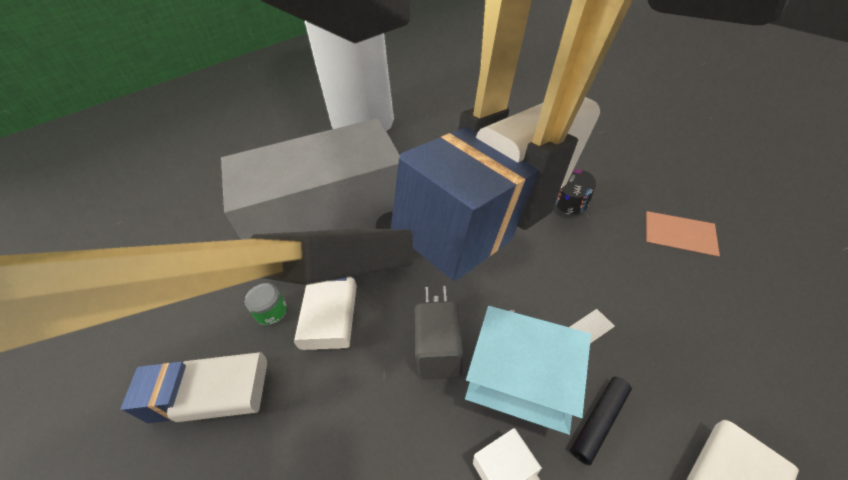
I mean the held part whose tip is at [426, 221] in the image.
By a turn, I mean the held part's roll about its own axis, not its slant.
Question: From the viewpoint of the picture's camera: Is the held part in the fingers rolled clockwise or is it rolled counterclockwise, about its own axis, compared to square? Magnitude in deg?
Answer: clockwise, 5°

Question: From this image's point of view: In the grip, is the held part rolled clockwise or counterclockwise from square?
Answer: clockwise

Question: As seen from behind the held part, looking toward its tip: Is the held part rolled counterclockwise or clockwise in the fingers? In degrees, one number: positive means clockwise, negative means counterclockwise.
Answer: -5
